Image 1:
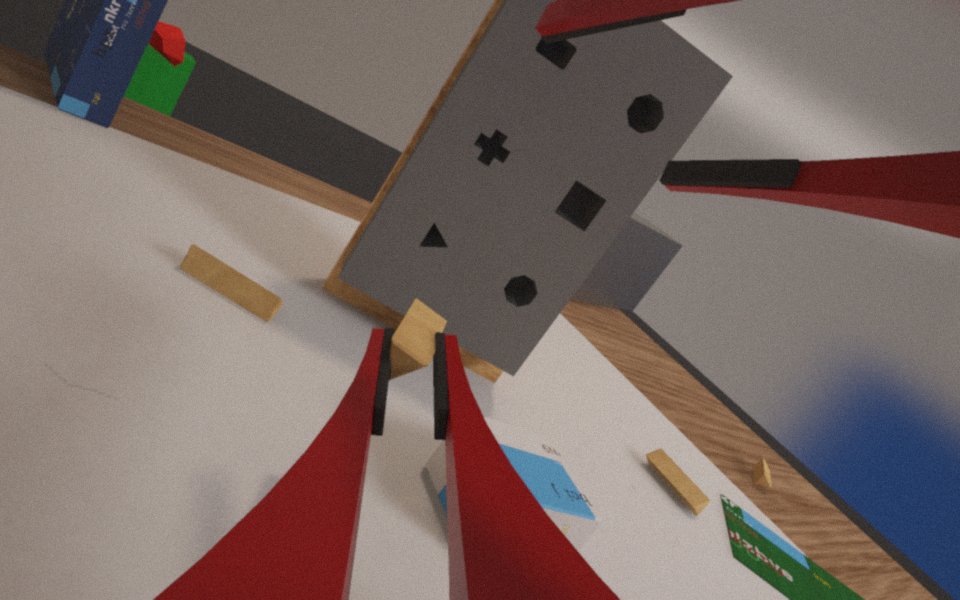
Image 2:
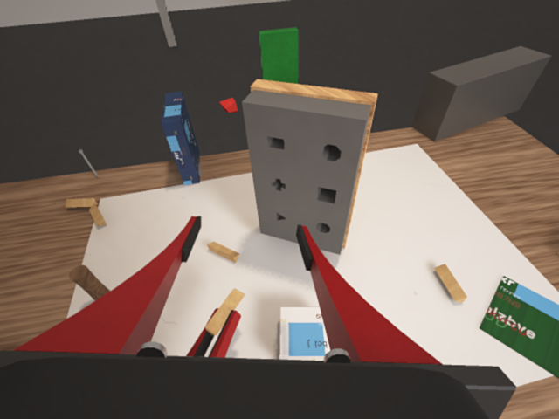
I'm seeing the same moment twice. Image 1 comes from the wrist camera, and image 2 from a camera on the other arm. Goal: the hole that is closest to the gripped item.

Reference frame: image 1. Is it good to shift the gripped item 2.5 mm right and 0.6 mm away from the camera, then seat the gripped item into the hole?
Not yet. Tilt the gripped item's back end 8° right and 6° away from the camera, pivoting on its tip. Roll it 26° clockwise, as seen from its back end. Then make that move, and guide it straight in.
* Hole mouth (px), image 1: (433, 238)
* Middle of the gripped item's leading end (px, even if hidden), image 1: (425, 317)
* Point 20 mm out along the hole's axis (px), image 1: (434, 257)
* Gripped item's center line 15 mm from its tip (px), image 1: (414, 338)
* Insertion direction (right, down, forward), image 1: [-0.08, -0.36, 0.93]
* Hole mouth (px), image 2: (280, 217)
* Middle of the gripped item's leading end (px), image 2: (240, 292)
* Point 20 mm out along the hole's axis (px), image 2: (270, 236)
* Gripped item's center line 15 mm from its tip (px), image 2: (225, 312)
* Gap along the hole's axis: 66.8 mm
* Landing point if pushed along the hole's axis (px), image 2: (277, 217)
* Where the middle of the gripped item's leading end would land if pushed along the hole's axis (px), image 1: (426, 237)
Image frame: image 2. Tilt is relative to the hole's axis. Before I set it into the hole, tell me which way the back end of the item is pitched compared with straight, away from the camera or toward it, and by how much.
Away from the camera by 3°
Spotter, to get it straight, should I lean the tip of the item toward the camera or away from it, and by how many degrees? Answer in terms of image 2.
Away from the camera, 3°
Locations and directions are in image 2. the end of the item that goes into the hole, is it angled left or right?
right
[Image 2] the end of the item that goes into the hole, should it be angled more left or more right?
left
